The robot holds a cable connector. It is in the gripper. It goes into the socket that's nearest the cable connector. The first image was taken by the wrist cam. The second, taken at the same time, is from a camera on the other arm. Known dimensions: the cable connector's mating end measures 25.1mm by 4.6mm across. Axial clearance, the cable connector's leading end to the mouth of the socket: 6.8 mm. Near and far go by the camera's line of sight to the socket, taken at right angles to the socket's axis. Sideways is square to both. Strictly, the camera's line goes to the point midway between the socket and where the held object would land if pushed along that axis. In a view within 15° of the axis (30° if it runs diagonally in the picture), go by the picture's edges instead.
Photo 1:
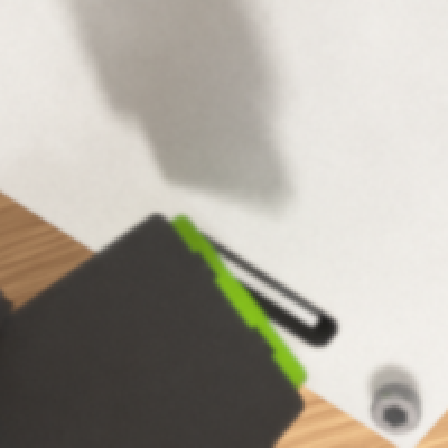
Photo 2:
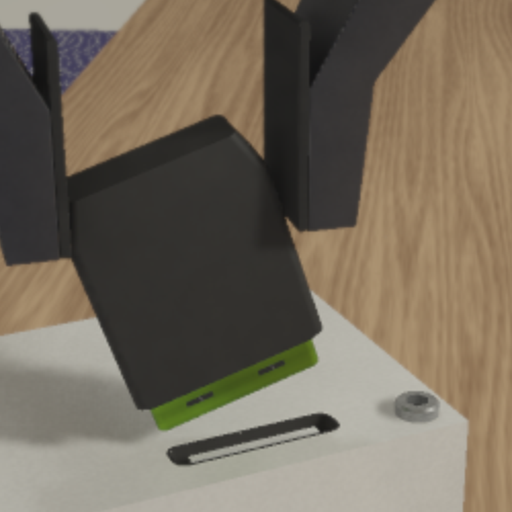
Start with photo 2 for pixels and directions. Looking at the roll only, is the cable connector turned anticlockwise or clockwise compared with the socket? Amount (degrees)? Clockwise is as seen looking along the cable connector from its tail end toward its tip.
clockwise, 8°
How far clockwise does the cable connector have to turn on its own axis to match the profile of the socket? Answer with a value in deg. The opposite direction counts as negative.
-8
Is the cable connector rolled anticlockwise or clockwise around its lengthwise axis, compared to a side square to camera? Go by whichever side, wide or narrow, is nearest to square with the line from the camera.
anticlockwise
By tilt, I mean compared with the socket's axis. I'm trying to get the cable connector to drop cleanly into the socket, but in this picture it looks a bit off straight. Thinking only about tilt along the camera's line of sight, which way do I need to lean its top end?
Away from the camera
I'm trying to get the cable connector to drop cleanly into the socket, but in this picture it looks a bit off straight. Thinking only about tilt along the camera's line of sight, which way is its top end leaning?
Toward the camera
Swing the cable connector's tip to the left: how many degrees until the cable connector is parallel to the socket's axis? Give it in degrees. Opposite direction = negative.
17
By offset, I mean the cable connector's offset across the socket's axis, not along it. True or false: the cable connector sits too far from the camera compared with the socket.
True
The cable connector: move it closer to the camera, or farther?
Closer
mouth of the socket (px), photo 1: (248,284)
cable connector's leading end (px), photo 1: (235,301)
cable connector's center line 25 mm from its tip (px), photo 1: (110,416)
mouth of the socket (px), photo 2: (254,438)
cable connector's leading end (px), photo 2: (237,391)
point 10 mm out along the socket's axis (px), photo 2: (253,377)
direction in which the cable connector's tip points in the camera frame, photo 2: [0.30, 0.82, 0.49]
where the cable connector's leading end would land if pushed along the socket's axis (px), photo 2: (238,432)
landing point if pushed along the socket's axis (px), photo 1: (250,264)
